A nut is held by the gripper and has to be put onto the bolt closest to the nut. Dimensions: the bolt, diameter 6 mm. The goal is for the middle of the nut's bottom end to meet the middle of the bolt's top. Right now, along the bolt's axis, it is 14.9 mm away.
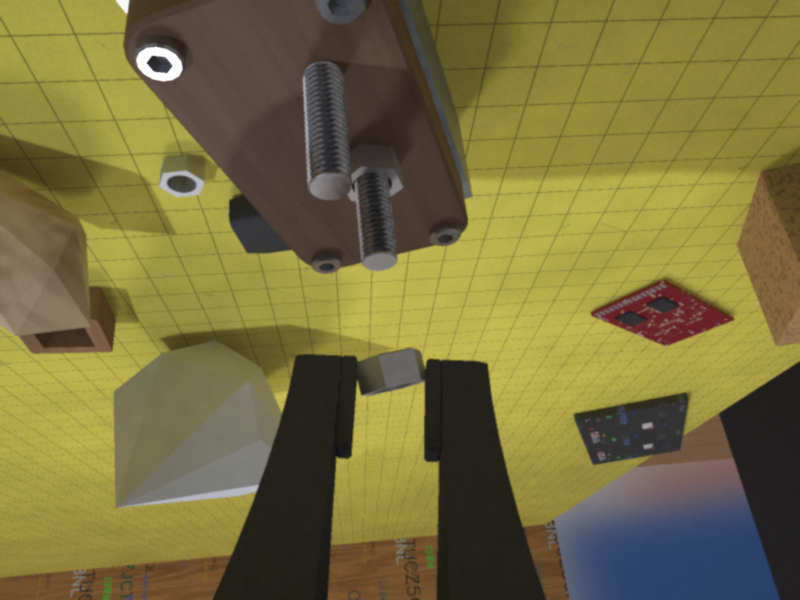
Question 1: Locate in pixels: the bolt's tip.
[379, 262]

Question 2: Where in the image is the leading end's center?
[387, 356]

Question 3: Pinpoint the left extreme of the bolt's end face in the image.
[361, 264]

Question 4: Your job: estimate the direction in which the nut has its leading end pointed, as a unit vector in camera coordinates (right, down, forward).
[-0.24, -0.95, 0.20]

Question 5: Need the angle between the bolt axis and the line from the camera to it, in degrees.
60°

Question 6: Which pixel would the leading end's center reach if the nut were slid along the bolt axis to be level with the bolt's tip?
[379, 273]

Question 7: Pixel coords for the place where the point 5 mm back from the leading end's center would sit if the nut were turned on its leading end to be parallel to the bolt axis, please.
[390, 386]

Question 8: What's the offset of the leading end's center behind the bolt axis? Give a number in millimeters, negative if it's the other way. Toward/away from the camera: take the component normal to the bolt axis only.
3

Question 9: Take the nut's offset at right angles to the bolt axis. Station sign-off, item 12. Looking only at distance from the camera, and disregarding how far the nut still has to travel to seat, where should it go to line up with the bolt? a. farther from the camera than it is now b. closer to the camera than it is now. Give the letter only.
b

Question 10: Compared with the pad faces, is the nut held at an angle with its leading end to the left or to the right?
left

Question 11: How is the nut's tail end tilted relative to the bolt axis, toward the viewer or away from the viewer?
away

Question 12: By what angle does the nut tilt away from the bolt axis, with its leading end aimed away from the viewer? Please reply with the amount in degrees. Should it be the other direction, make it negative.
-15

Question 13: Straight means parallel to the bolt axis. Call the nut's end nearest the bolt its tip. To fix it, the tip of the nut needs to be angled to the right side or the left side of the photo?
It needs to be angled to the right side.
